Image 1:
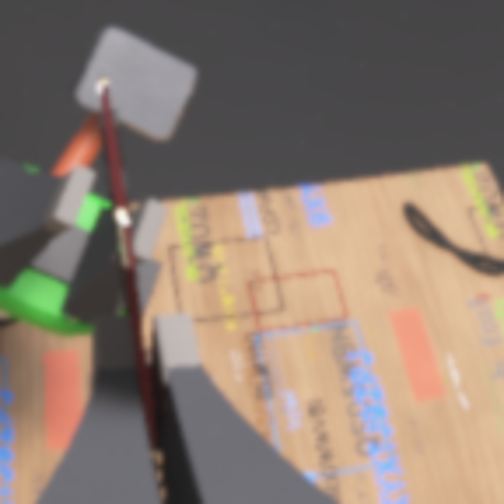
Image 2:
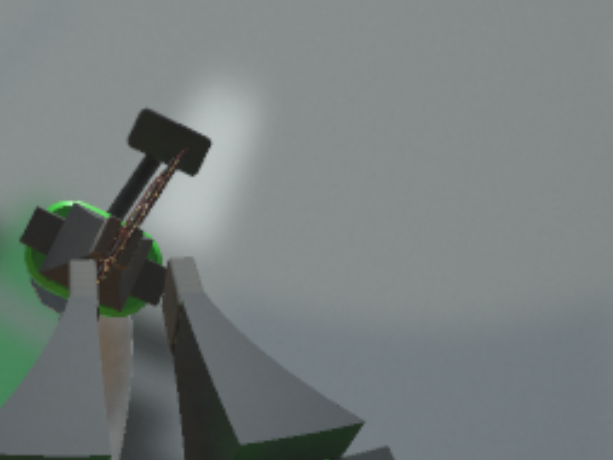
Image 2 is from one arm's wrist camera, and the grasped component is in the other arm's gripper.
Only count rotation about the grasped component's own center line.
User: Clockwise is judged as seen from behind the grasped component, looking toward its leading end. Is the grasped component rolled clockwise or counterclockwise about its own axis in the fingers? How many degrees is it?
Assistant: counterclockwise, 9°
